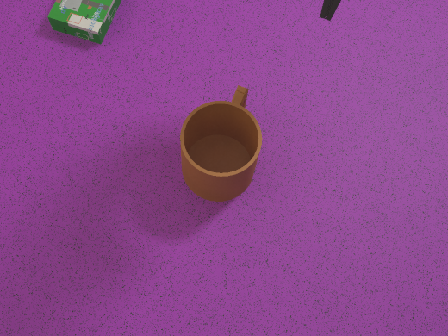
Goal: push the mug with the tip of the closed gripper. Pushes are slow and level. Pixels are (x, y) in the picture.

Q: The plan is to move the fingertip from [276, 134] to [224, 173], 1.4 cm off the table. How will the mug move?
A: It slides, and turns clockwise by about 35° (seen from above).
